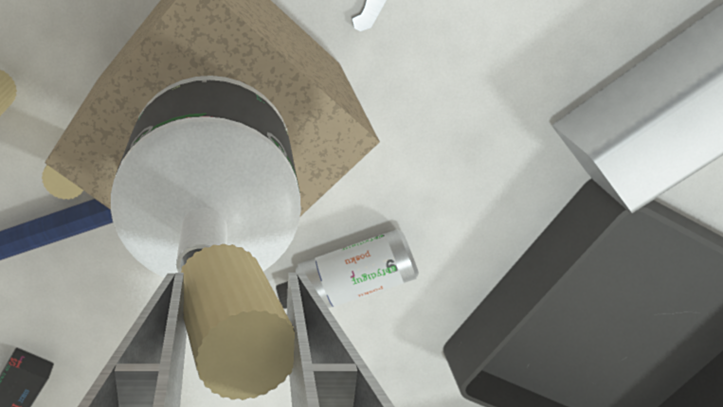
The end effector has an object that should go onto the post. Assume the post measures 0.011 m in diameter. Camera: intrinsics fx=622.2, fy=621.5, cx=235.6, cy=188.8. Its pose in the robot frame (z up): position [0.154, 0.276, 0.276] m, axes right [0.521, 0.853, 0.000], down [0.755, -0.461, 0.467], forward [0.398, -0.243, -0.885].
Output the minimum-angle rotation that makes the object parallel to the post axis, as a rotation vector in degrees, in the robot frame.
[14, -1, 0]
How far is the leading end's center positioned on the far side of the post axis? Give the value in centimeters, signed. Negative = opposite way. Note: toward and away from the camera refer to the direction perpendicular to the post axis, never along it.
-0.1
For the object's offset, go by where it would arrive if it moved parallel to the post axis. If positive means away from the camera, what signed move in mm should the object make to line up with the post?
+1 mm
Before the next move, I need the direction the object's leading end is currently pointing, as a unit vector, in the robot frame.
[-0.02, -0.24, -0.97]
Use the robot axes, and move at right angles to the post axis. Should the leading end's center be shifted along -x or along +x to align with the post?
-x
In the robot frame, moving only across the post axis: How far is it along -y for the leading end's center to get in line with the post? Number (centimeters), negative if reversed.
0.4
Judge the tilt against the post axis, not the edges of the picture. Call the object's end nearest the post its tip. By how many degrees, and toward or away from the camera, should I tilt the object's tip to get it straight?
7 degrees, toward the camera.
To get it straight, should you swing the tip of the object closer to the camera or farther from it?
closer
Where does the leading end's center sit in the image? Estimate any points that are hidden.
x=219, y=283
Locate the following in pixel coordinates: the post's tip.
x=201, y=265
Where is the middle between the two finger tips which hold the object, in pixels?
x=236, y=305
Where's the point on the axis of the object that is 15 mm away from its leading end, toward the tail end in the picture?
x=235, y=322
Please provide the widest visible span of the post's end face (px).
50
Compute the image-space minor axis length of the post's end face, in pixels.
41
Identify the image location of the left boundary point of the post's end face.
x=175, y=264
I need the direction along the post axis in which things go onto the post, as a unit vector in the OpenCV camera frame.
[0.00, -0.47, 0.88]
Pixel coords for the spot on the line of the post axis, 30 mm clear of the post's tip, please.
x=192, y=363
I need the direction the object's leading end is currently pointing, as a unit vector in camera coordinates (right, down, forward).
[-0.22, -0.35, 0.91]
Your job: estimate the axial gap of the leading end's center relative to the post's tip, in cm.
0.8
